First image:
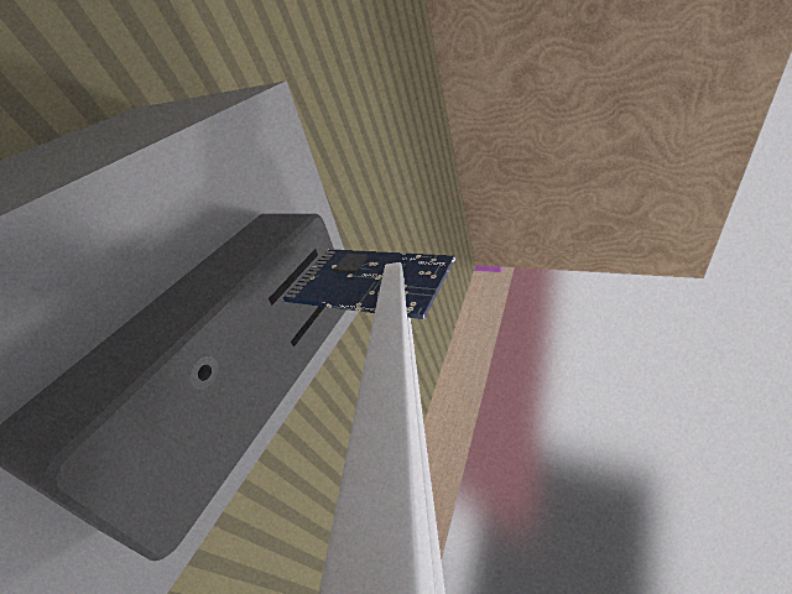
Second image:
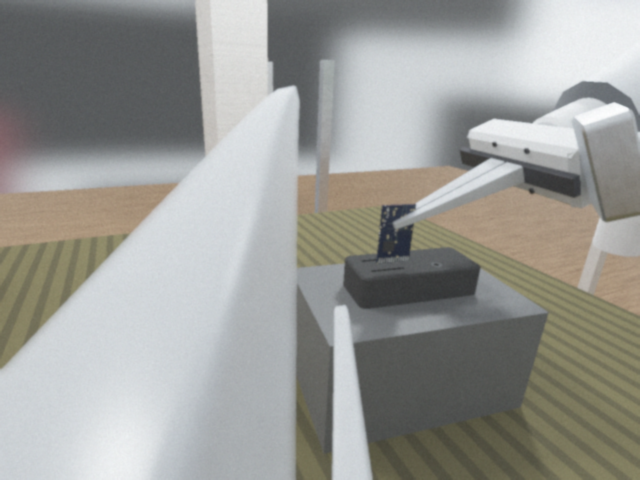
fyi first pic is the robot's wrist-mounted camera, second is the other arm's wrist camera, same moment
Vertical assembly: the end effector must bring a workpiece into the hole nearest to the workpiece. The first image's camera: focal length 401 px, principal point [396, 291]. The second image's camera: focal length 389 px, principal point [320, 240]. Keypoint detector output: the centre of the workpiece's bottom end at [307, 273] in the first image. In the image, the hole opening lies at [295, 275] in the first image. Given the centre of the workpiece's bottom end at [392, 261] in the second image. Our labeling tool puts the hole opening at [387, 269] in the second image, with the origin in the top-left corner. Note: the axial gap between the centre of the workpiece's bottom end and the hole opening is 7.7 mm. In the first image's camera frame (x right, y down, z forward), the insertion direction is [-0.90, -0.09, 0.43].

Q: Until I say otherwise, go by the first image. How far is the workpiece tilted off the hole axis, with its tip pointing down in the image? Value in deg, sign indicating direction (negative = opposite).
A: 0
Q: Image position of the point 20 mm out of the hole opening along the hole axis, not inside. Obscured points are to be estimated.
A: [344, 279]
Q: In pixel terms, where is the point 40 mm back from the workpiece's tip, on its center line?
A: [421, 283]
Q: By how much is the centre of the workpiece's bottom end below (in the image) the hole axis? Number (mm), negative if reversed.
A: -0.9
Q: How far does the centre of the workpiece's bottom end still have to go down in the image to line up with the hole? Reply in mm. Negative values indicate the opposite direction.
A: 0.9
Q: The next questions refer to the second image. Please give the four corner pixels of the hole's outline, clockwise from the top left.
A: [370, 270], [403, 267], [405, 268], [371, 272]
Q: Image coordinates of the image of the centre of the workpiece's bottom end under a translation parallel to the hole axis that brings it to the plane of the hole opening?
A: [391, 270]
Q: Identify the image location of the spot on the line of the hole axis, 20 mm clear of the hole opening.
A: [390, 246]
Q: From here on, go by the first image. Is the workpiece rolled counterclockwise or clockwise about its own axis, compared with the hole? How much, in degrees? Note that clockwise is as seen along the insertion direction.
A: Clockwise, 1°
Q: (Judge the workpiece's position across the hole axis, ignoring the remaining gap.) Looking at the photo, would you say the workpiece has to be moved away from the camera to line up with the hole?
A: Yes
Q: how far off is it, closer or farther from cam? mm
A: closer, 3.2 mm
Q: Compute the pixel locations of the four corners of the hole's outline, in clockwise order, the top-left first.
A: [315, 248], [318, 255], [271, 305], [268, 298]
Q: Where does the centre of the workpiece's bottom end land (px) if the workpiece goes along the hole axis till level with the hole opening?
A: [289, 272]
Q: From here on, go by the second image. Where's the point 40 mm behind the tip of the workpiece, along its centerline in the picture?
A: [398, 212]
